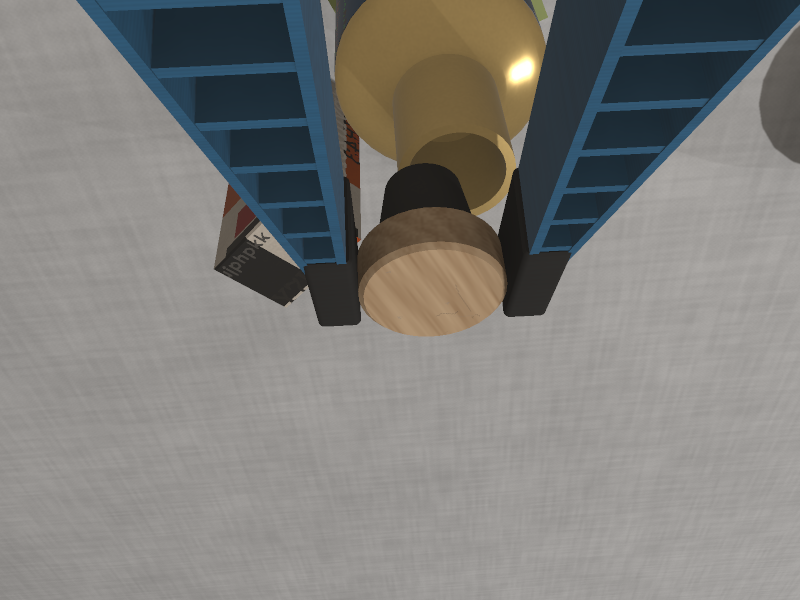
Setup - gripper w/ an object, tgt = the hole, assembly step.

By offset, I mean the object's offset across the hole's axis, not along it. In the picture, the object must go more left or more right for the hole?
More right

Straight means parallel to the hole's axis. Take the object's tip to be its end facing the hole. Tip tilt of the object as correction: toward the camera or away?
As correction, the tip should be tilted 6.1° away from the camera.

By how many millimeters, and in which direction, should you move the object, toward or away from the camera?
1.5 mm toward the camera

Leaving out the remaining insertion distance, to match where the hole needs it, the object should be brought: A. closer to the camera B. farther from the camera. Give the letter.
A

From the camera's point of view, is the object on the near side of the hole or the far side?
The far side.
